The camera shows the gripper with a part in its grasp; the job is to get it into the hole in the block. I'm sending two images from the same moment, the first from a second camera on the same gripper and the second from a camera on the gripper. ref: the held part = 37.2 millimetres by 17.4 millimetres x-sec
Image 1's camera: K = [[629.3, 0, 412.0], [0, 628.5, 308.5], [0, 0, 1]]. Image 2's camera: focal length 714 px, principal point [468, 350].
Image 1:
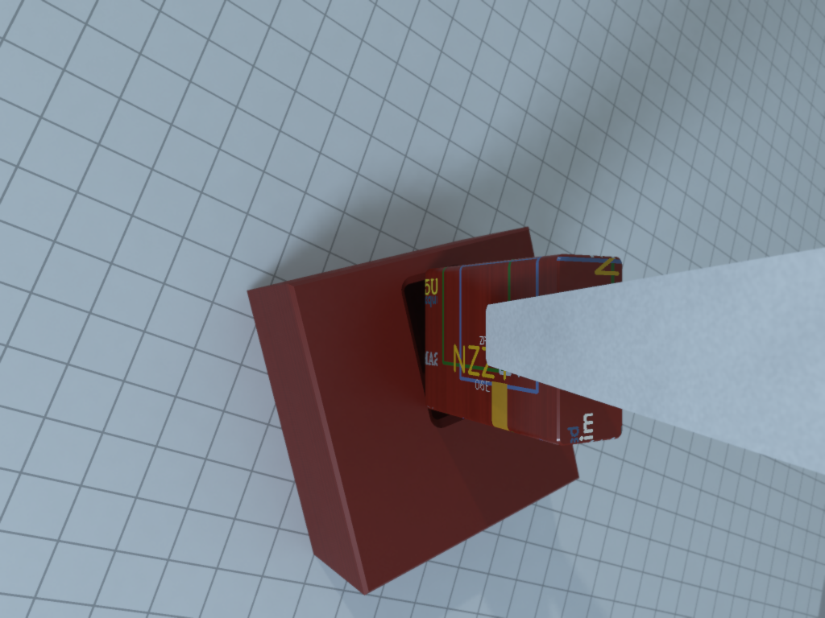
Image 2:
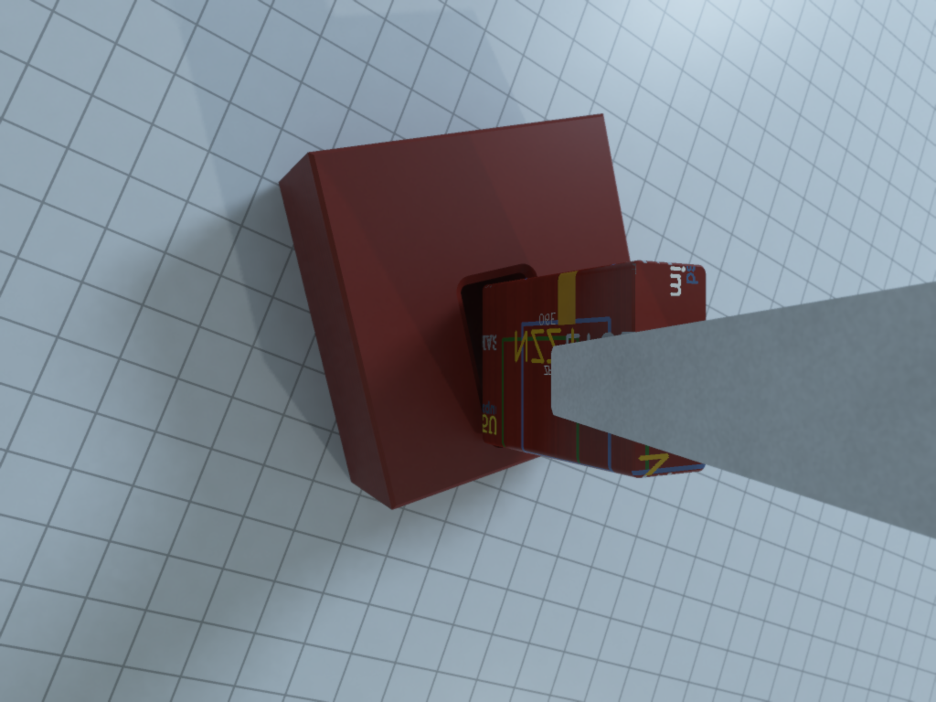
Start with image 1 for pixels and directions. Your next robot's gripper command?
Tilt the part's rear end 3° further from the camera, pivoting on its leading end. Roll it 14° anticlockwise, as seen from its rear end. Shift the part 2 mm toward the bottom of the picture. Then slide it straight in.
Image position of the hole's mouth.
[449, 345]
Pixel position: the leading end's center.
[452, 338]
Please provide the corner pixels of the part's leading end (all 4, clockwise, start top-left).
[425, 270], [477, 272], [477, 402], [425, 407]
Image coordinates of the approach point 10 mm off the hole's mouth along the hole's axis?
[471, 346]
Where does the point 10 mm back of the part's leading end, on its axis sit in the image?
[473, 339]
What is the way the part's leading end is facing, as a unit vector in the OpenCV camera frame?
[-0.47, 0.00, 0.88]
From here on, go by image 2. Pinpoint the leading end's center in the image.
[513, 363]
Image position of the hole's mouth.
[512, 355]
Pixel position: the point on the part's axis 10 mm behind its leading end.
[536, 364]
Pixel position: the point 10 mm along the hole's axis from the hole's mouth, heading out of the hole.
[533, 356]
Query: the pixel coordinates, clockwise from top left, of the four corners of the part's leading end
[483, 286], [542, 289], [542, 437], [483, 441]
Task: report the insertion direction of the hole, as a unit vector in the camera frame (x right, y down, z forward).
[-0.43, -0.02, 0.90]
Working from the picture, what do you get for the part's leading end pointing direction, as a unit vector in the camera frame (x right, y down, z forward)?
[-0.47, 0.00, 0.88]
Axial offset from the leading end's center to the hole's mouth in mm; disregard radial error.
1 mm
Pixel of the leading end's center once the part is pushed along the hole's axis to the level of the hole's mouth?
[511, 363]
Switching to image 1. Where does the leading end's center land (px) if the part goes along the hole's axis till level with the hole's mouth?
[450, 338]
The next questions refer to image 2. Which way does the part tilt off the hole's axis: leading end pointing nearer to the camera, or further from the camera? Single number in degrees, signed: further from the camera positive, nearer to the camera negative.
-3
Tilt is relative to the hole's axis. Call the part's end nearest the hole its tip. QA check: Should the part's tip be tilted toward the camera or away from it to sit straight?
The tip should be tilted 3° away from the camera.
